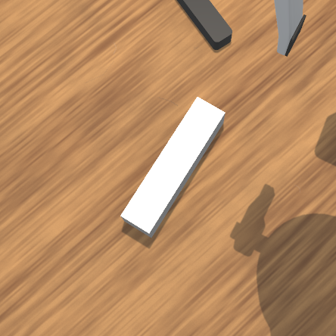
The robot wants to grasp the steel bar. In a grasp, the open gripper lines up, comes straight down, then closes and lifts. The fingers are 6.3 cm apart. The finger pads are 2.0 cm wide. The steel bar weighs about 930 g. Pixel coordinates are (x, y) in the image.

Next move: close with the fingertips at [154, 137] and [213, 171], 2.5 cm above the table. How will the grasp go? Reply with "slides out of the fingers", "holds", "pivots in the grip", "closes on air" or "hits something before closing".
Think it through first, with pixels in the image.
Way in: clear.
The fingers overlap it by 0.5 cm from their tips.
Width at the pads: 2.9 cm
Once gripped, the pads press on it head-on.
Weight: about 930 g
Center of mass: [174, 167], 1.3 cm horizontally from the middle of where it's gripped
The pads can hold that.
Answer: holds
